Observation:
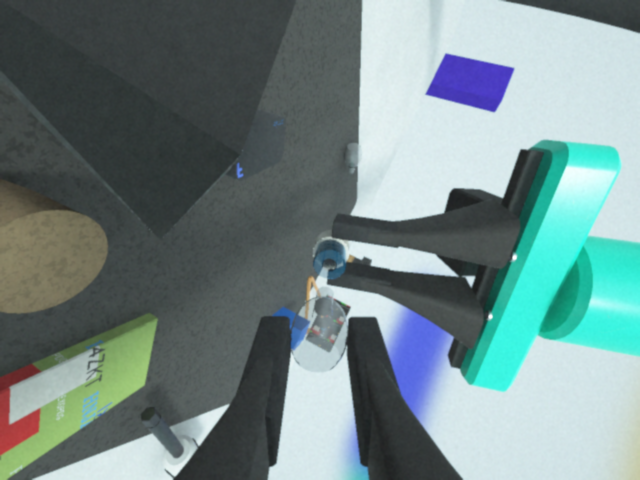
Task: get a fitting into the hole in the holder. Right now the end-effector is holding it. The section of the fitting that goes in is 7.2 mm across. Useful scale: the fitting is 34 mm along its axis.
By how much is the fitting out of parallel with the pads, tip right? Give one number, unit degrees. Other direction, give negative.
+6
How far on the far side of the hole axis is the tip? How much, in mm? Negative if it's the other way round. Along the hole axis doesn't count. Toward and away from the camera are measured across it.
-1.4
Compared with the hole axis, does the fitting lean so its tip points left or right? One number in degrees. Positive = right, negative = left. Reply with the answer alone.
0
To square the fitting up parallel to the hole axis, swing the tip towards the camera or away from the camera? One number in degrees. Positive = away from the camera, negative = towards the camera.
0
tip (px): (325, 293)
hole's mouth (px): (329, 265)
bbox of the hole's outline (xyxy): [321, 258, 336, 271]
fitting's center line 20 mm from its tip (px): (320, 325)
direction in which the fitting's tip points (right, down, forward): [0.10, -0.40, 0.91]
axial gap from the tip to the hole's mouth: 27.3 mm
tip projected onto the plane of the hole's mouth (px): (329, 262)
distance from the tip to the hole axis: 1.4 mm
